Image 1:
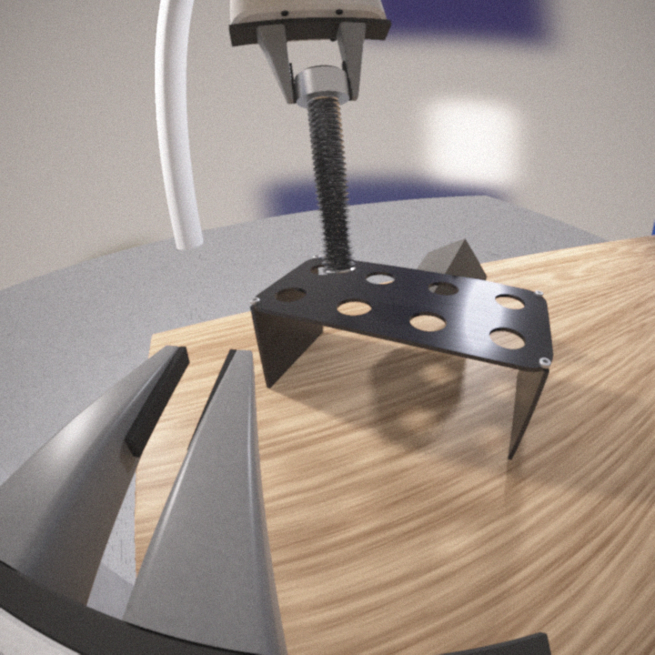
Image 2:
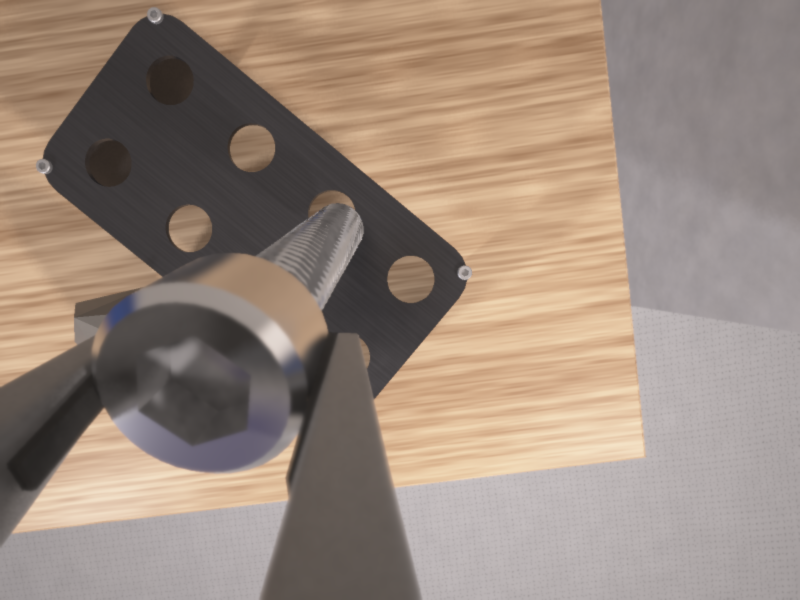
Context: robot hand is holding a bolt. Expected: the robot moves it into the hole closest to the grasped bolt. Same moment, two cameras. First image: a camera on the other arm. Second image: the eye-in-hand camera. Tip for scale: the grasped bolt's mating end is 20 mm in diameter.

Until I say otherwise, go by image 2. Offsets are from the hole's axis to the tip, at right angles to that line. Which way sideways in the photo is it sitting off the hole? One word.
right
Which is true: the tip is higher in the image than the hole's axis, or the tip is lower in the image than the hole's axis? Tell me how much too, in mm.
Lower, 7.8 mm
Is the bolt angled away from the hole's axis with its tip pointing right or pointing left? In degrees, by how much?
Right, 1°
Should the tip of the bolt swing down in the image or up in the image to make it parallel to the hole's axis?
Down
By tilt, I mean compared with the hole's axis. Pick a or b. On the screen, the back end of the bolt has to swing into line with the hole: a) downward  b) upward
b
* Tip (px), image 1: (339, 271)
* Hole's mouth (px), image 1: (354, 306)
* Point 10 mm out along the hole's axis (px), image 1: (353, 291)
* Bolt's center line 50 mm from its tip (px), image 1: (331, 186)
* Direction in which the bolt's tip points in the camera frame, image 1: [0.09, 0.96, 0.27]
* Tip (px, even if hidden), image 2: (339, 227)
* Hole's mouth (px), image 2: (331, 214)
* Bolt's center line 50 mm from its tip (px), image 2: (310, 260)
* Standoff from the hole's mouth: 20.3 mm
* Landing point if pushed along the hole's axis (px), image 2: (346, 231)
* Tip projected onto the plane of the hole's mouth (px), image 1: (340, 302)
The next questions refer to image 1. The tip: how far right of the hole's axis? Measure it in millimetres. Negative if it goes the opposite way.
-7.9
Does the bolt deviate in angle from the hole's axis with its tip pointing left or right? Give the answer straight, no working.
Right
